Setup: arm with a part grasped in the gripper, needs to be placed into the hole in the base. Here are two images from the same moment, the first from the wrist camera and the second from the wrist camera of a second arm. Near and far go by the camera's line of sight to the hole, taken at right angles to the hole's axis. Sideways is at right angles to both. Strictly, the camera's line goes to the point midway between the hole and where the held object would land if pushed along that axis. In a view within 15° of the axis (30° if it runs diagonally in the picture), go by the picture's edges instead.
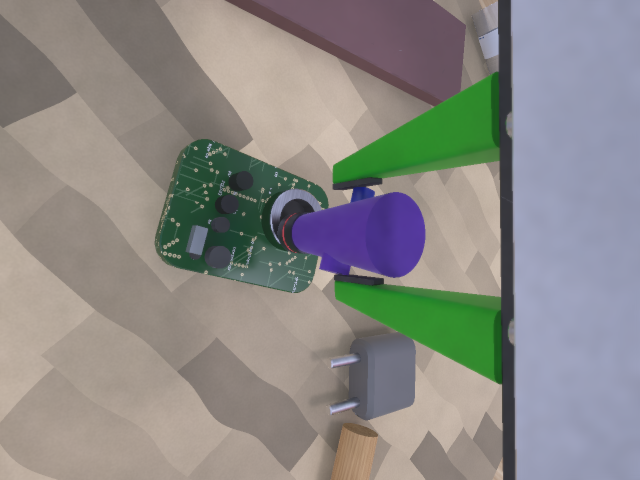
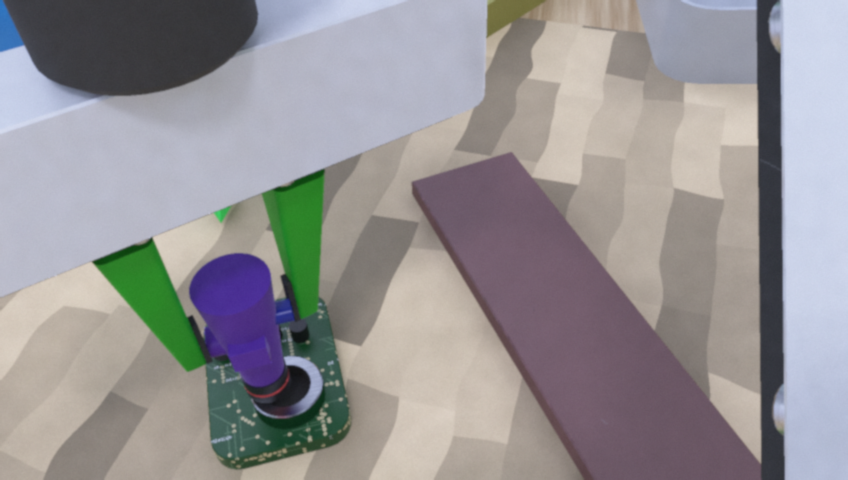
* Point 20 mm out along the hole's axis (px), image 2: (274, 348)
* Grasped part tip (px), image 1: (294, 232)
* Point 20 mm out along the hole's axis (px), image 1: (331, 217)
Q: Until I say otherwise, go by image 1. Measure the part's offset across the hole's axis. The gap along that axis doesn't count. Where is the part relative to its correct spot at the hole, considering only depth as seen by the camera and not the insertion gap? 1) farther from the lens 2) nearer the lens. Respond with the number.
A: 2
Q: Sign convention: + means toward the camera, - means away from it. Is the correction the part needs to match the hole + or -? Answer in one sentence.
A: The correction is -.
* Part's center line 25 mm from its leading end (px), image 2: (251, 338)
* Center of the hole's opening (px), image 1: (298, 220)
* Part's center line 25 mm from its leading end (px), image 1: (336, 233)
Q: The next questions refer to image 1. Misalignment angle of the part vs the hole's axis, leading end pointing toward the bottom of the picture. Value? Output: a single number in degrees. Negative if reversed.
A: -1.2
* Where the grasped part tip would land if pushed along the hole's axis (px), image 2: (269, 386)
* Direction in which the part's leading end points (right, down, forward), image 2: [0.05, 0.69, 0.72]
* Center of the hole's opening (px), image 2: (286, 385)
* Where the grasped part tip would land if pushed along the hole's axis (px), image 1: (292, 232)
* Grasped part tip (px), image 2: (269, 384)
